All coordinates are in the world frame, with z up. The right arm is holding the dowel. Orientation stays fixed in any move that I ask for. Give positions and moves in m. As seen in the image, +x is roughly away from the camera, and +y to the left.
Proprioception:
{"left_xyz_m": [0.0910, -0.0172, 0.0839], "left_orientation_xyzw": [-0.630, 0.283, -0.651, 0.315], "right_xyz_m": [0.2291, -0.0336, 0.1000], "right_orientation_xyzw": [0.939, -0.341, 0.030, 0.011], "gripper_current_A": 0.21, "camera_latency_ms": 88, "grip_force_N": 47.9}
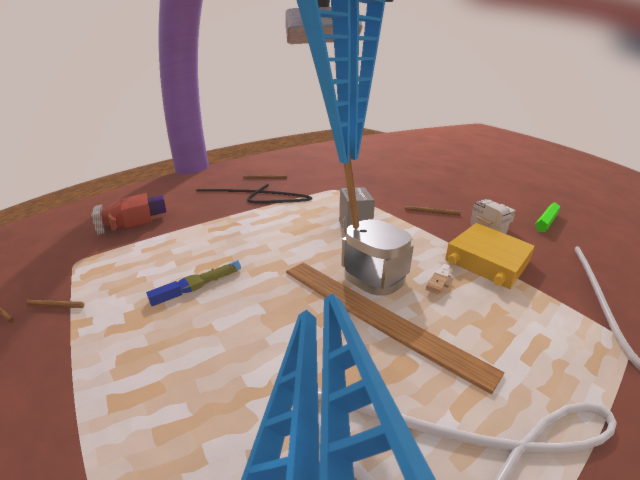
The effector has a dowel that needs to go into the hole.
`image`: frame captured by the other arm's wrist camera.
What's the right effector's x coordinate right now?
0.2291 m
